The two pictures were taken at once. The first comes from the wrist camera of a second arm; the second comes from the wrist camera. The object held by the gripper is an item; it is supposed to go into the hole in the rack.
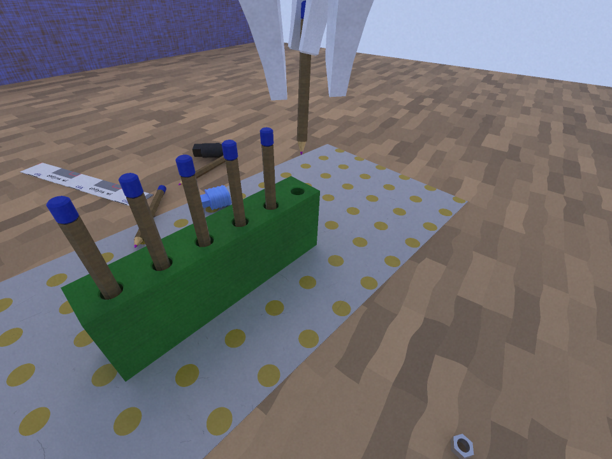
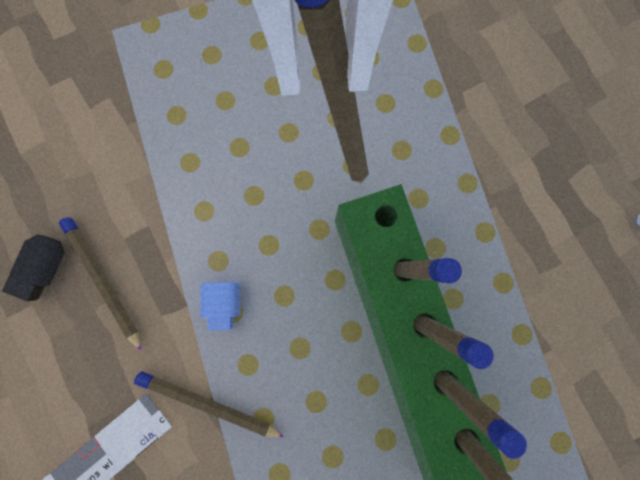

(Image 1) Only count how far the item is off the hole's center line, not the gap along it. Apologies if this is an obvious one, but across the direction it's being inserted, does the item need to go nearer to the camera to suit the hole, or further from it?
nearer

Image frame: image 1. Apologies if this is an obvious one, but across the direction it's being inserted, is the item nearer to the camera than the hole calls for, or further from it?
further

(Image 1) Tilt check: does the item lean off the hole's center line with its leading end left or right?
left

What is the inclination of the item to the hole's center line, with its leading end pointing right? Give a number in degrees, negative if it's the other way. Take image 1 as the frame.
-1.5

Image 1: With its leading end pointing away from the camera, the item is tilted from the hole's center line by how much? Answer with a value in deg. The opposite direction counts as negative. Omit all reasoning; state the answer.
-13.9

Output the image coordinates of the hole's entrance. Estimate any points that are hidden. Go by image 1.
(297, 190)

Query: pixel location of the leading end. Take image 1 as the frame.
(301, 154)

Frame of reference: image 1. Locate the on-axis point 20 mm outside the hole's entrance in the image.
(297, 168)

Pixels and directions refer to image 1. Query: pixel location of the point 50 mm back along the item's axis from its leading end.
(304, 87)

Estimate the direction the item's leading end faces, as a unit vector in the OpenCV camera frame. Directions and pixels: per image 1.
[-0.05, 0.90, 0.43]

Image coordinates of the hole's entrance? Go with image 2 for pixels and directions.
(386, 216)

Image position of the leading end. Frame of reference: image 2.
(361, 183)

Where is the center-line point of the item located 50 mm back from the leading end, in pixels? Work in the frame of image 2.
(346, 120)

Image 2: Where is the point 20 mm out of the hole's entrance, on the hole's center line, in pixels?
(394, 209)

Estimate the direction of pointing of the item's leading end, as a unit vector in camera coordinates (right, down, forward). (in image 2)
[0.20, 0.22, 0.95]

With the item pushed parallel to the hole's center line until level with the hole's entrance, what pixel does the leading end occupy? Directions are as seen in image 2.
(355, 194)

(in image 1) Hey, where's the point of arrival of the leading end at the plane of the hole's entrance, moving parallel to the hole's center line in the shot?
(300, 179)
